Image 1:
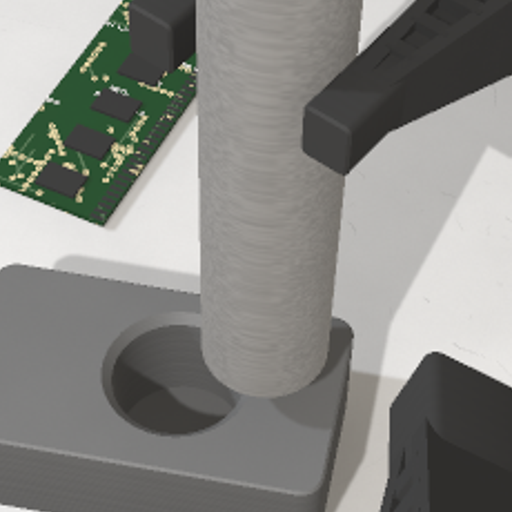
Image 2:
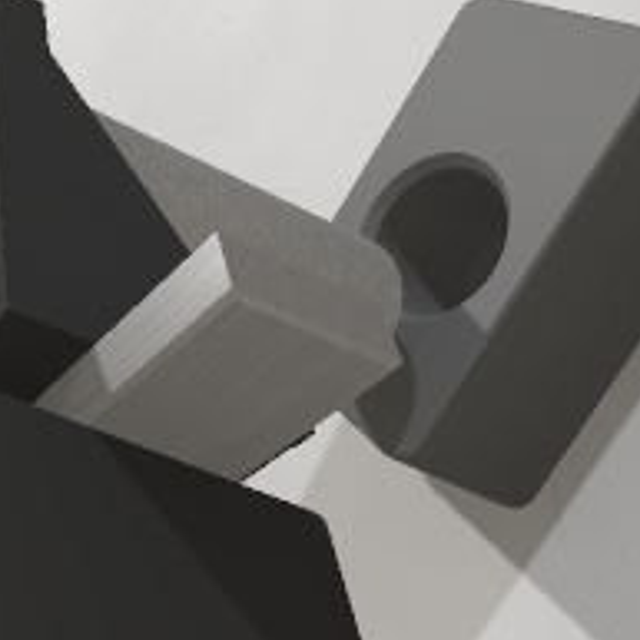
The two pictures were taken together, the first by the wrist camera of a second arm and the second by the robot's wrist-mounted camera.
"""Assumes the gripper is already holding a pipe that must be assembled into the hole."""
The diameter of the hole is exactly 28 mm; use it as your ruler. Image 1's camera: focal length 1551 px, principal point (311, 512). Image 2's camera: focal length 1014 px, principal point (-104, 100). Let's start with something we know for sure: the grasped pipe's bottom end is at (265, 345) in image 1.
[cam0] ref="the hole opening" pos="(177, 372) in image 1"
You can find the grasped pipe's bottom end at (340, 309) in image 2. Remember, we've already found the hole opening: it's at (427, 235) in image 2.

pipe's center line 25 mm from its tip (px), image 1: (268, 266)
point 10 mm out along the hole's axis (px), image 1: (176, 344)
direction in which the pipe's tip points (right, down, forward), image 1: [-0.05, 0.50, 0.86]
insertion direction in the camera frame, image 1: [-0.04, 0.50, 0.86]
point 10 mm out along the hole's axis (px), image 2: (384, 214)
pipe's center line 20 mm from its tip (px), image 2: (249, 268)
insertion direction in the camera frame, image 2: [0.88, 0.41, 0.25]
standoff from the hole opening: 10.3 mm
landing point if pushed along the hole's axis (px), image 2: (385, 330)
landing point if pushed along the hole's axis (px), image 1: (264, 374)

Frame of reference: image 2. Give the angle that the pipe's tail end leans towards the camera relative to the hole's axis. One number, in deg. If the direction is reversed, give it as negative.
0

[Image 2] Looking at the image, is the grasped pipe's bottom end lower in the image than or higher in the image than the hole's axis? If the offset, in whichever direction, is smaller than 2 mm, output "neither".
lower

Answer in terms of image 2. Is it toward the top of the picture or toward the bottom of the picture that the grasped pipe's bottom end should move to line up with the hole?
up

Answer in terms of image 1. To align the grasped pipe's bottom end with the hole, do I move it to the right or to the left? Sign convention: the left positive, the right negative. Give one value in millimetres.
18.1

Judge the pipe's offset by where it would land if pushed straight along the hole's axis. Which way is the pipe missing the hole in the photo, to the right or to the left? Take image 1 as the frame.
It's missing it to the right.

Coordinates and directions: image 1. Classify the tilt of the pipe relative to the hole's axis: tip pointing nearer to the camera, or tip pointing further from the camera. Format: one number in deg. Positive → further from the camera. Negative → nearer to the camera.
0

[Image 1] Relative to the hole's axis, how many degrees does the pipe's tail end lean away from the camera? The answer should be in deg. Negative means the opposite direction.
0
